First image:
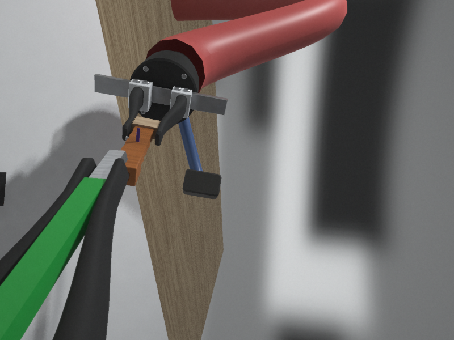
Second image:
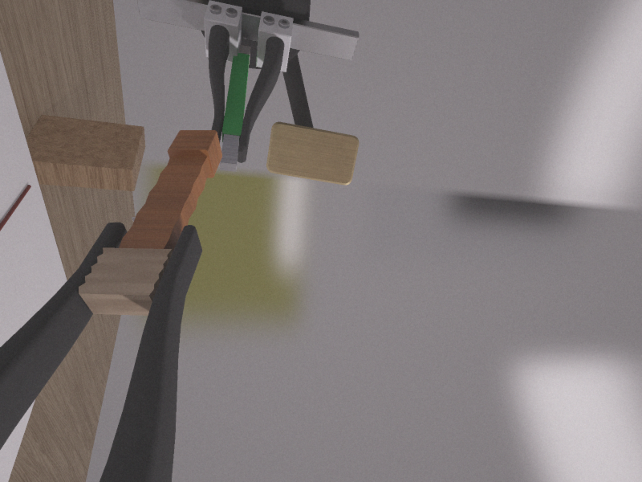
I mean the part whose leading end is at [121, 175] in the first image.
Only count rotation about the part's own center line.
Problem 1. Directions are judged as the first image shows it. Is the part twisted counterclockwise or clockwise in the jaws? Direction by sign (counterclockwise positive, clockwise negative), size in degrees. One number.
-1

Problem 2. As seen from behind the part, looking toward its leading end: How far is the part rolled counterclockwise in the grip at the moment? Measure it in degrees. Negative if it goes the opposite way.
1

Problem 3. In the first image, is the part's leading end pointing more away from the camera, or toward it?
Toward
